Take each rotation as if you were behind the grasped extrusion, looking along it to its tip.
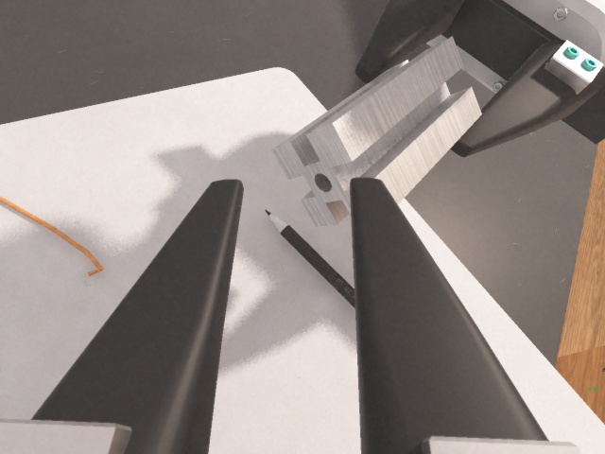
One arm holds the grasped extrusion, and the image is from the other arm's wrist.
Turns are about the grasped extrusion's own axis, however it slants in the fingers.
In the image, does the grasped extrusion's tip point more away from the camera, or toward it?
Toward
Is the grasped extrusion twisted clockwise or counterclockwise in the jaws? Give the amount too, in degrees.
Counterclockwise, 32°
